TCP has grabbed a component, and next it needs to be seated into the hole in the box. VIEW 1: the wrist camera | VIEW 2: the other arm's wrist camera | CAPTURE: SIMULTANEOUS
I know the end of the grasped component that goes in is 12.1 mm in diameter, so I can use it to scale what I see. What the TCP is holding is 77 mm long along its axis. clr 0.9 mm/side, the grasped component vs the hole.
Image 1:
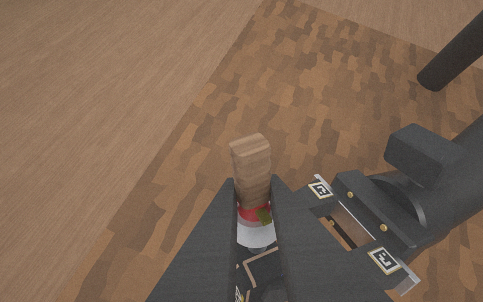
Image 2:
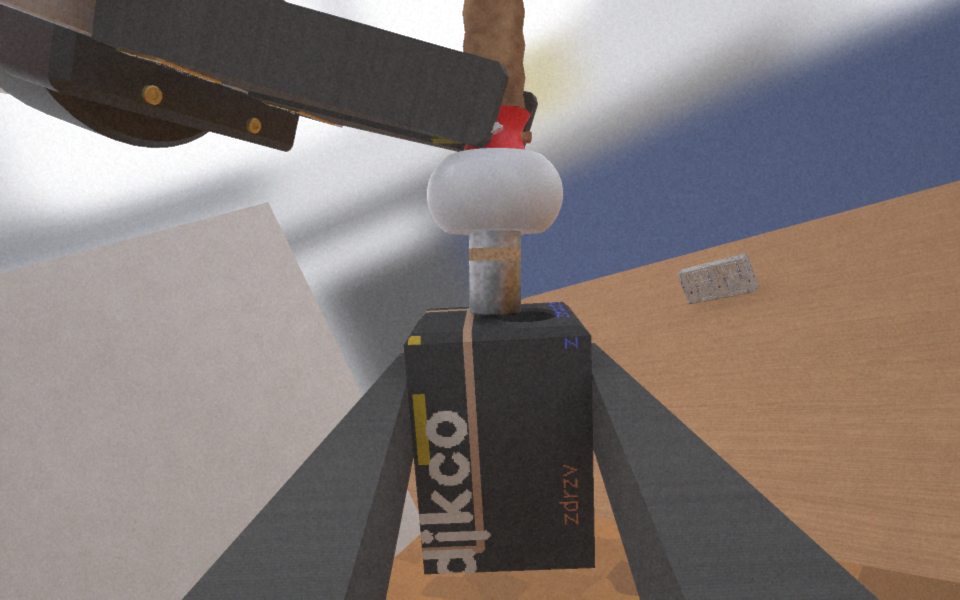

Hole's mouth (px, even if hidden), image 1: [248, 236]
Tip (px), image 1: [257, 244]
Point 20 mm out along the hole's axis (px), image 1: [251, 217]
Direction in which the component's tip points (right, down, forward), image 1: [0.08, 0.76, 0.64]
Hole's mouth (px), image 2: [525, 314]
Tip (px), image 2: [495, 313]
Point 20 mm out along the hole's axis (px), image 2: [522, 230]
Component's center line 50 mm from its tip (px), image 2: [494, 96]
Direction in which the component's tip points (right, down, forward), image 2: [0.01, 1.00, 0.07]
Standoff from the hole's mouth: 1.1 mm
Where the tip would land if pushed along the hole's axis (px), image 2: [495, 317]
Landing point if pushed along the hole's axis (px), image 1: [256, 245]
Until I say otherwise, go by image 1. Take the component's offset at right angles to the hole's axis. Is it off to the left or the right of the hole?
right
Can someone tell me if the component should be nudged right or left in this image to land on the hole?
It should be nudged left.
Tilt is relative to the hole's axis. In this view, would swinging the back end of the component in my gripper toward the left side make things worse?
Yes
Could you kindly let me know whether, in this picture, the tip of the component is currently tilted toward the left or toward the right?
The tip is tilted toward the right.
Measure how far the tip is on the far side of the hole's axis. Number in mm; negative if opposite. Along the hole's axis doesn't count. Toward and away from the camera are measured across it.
-5.0
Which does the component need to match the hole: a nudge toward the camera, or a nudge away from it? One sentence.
It needs a nudge away from the camera.
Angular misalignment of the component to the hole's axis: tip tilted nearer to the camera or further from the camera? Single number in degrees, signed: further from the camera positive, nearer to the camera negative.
+1.8
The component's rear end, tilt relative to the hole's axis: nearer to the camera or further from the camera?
Nearer
